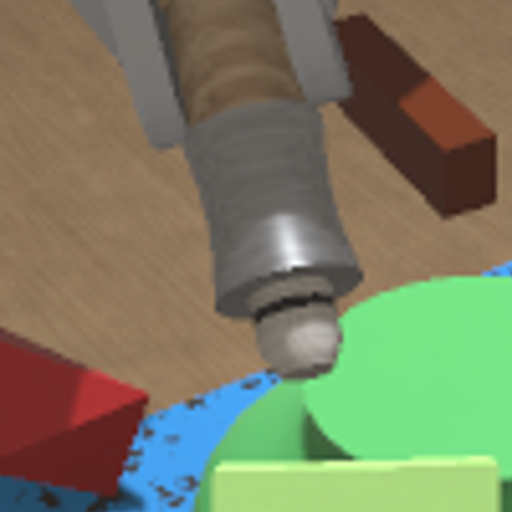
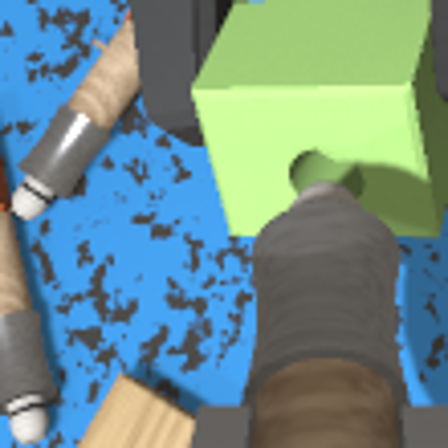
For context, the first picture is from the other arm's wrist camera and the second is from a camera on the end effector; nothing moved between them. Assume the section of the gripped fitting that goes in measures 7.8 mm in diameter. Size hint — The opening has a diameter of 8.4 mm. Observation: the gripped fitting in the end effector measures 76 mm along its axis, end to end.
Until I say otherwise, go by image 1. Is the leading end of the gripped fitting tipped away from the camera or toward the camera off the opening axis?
toward

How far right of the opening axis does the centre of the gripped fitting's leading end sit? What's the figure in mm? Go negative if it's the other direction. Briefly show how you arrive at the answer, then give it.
Leading end at [308, 372], opening at [342, 482]
Gap along the axis ≈ 9.7 mm
Pushed straight in, it lands at [307, 473]
Its miss has a component of 34.7 px left
Scale that way ≈ 11.12 px/mm
Offset = 34.7 / 11.12 = 3.1 mm
Answer: -3.1

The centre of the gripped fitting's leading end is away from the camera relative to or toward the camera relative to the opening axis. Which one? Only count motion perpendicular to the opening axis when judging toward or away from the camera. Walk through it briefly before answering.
Image 1: leading end at [308, 372], opening at [342, 482]
Image 2: leading end at [325, 199], opening at [326, 179]
Let g be the gap along the axis, d the offset away from image 1's camera, and s the offset to the right in image 1
s ≈ -3.1 mm
In image 1 it looks 10.5 mm out along the axis: 0.99 g - 0.17 d = 10.5
In image 2 it looks 1.9 mm out along the axis: 0.67 g + 0.68 d + 0.31 s = 1.9
Solving: g = 9.7 mm, d = -5.3 mm
Answer: toward

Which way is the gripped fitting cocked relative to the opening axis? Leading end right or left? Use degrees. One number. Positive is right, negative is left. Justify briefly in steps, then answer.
Leading end at [308, 372]
30 mm back along its center line: [244, 96]
If it were straight, that would be at [307, 83]
The difference has a component of 64.0 px left
At about 10.1 px/mm, that's 64.0 / 10.1 = 6.3 mm
Its rear end leans asin(6.3 / 30) = 12° that way, so its leading end points right
Answer: 12
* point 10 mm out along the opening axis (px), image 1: [342, 382]
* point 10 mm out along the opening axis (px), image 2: [304, 242]
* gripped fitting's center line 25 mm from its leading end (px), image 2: [325, 401]
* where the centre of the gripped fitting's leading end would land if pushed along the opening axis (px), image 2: [345, 139]
